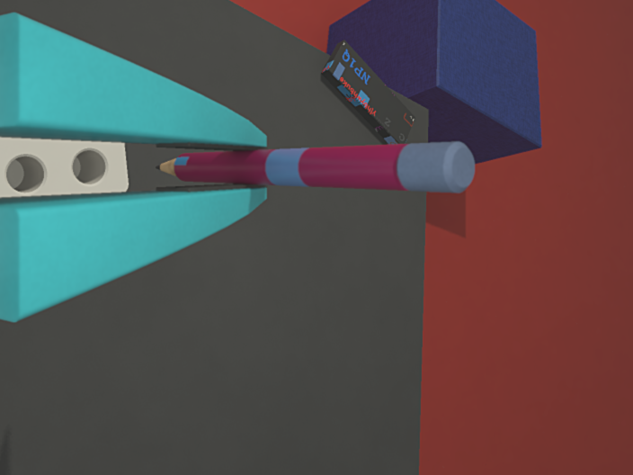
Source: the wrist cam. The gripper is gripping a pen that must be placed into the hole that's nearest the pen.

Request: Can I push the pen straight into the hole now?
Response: Yes. It's lined up and straight, so guide it straight in.
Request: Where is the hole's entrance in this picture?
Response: (90, 167)
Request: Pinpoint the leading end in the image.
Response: (156, 167)
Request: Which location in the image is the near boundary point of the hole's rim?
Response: (73, 167)
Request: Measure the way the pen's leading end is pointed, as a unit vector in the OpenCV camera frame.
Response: [-0.59, 0.00, 0.81]
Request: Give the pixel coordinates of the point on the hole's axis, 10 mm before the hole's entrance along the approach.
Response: (98, 167)
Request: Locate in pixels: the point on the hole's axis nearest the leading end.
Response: (153, 167)
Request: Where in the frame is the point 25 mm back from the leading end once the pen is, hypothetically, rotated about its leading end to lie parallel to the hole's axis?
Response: (194, 167)
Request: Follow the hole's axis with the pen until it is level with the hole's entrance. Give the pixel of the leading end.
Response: (92, 167)
